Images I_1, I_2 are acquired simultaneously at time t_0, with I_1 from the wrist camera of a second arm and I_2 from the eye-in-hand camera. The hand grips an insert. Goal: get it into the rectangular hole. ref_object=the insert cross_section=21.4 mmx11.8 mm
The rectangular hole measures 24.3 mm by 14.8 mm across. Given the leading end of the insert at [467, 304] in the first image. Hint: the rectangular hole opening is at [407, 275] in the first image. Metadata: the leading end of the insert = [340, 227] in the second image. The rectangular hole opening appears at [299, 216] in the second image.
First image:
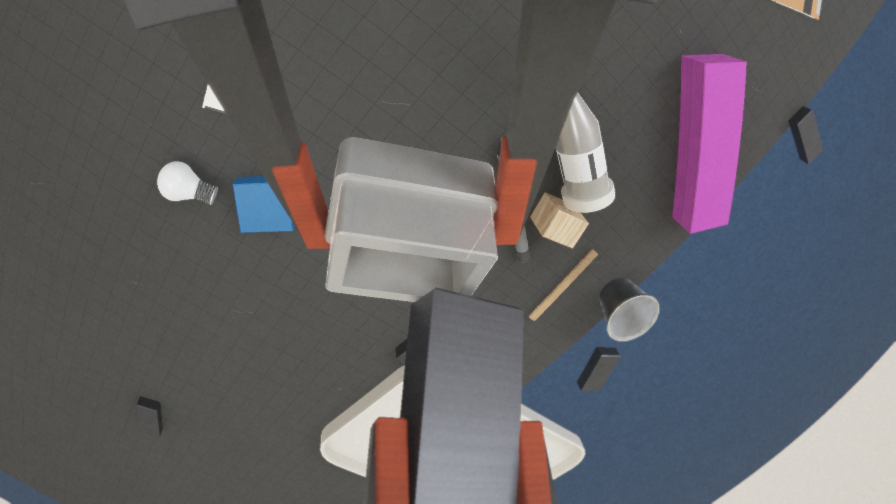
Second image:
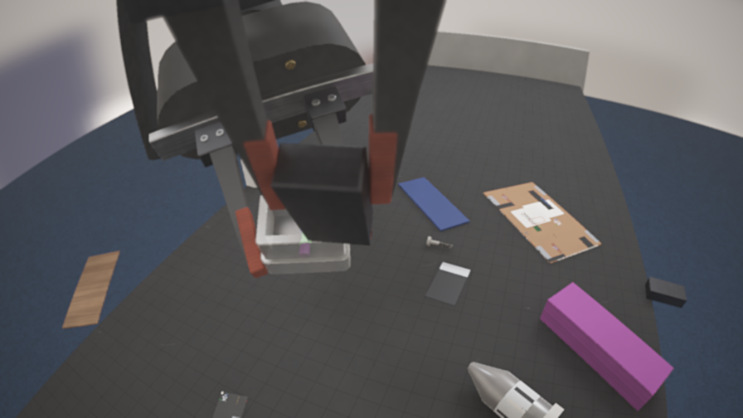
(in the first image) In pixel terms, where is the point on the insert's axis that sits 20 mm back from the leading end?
[461, 396]
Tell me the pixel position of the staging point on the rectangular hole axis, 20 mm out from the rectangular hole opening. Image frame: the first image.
[407, 371]
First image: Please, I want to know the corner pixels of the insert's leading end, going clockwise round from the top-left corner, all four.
[415, 301], [435, 287], [518, 307], [493, 319]
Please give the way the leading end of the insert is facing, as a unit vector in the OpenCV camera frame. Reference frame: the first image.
[0.07, -0.90, 0.43]
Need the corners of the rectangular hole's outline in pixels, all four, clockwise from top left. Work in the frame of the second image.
[267, 200], [332, 196], [333, 232], [264, 236]
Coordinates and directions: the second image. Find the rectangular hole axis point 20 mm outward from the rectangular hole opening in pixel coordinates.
[289, 183]
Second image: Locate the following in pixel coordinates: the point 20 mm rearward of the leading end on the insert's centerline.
[332, 206]
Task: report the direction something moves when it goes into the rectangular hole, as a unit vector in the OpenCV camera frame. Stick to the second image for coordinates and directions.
[-0.01, 0.53, 0.85]
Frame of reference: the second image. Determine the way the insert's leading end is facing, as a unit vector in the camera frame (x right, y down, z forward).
[0.04, 0.36, 0.93]
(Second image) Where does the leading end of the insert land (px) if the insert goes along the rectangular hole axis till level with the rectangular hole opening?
[341, 229]
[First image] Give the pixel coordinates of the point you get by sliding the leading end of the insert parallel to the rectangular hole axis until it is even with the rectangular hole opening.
[466, 298]
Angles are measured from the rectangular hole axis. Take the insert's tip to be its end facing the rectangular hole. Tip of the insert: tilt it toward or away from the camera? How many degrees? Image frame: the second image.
Toward, 10°
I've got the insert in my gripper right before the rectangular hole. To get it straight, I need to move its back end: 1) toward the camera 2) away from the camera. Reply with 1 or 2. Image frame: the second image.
2
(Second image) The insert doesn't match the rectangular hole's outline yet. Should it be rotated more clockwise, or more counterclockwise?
It should be rotated more counterclockwise.
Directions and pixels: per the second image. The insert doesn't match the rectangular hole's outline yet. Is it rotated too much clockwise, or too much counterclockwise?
It's rotated too much clockwise.
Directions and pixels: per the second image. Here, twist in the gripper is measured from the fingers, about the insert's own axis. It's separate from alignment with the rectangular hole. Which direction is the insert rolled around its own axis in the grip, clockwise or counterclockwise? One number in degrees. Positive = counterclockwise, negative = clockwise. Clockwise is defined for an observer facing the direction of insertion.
-9
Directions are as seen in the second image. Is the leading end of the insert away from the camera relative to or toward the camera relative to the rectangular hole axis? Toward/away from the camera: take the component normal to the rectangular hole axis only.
toward
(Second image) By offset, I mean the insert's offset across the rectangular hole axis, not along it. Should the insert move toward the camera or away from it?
away
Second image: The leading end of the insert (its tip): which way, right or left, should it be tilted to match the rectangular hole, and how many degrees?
Left, 5°
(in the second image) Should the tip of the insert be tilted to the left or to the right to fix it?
The tip should be tilted to the left.
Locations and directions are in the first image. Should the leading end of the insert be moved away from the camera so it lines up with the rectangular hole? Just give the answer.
no
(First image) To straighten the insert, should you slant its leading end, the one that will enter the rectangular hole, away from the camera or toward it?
away
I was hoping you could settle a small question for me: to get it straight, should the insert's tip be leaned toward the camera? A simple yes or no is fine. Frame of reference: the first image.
No
